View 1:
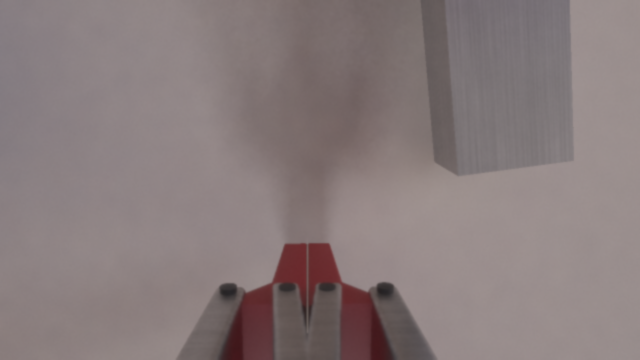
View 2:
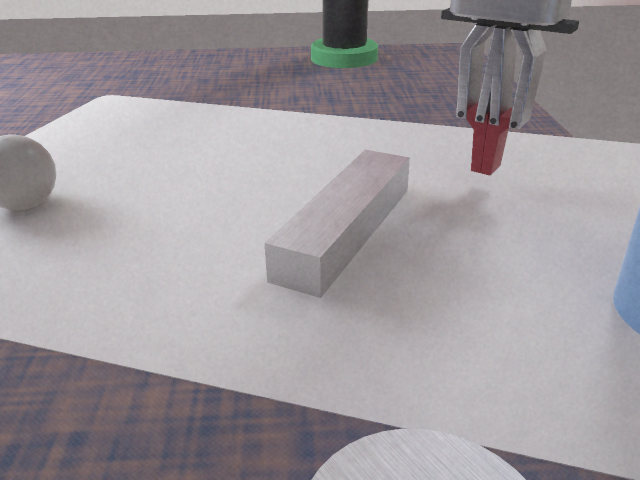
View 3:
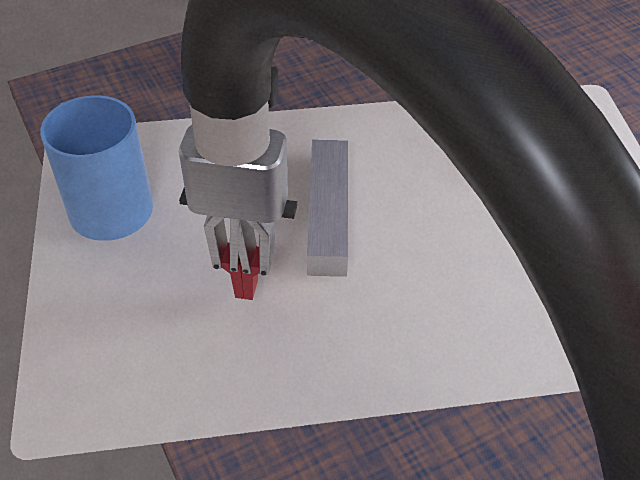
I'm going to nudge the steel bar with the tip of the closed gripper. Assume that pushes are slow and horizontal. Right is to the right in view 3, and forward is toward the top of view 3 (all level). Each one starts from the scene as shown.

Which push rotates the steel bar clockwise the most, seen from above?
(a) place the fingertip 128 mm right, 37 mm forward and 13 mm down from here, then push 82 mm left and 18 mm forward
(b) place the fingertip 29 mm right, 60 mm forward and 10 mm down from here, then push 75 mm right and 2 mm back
(a)

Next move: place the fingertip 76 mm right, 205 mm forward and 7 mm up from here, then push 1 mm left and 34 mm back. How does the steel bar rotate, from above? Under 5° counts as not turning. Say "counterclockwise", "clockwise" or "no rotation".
no rotation

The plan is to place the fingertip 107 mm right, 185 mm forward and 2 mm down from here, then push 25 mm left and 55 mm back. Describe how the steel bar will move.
It slides, and turns counterclockwise by about 15° (seen from above).

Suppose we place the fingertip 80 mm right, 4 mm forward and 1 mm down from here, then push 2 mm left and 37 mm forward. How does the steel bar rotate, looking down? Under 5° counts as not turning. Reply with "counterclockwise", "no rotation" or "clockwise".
no rotation

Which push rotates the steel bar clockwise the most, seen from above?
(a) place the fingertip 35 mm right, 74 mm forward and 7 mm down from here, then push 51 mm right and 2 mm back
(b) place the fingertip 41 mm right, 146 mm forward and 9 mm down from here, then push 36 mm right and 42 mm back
(b)

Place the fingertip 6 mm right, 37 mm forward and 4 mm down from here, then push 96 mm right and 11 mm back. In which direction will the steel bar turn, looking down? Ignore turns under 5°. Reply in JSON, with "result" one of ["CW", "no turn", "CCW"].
{"result": "CCW"}

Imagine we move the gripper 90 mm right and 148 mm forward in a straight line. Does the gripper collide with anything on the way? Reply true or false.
true

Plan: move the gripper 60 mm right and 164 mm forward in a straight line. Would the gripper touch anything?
Yes

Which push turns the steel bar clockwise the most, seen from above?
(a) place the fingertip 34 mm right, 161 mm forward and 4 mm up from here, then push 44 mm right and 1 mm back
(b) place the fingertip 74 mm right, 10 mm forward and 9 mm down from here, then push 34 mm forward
(a)
